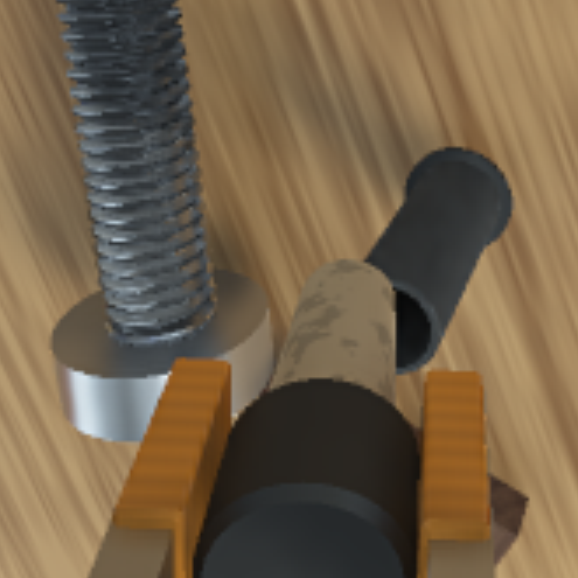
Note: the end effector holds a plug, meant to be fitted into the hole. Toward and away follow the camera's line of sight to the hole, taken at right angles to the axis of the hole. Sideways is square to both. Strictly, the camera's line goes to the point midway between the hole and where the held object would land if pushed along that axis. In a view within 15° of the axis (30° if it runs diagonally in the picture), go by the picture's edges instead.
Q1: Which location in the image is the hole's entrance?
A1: [386, 327]
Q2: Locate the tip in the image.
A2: [347, 301]
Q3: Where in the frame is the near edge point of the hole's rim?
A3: [407, 293]
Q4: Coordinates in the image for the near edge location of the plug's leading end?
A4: [368, 264]
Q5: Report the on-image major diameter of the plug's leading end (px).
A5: 94 px
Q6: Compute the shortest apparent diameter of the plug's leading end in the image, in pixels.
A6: 82 px
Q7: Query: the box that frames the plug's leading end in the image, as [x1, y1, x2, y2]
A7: [300, 259, 394, 341]
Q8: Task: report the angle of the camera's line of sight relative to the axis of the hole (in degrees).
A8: 36°
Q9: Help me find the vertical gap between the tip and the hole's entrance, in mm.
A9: 22.2 mm
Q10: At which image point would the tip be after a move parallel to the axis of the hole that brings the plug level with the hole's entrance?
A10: [401, 220]
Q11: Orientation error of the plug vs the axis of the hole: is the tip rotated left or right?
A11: left
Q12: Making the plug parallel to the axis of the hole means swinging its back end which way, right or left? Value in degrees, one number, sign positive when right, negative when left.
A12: -13
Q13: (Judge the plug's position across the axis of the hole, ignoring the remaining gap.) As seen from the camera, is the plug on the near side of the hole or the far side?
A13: near
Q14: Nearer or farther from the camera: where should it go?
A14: farther
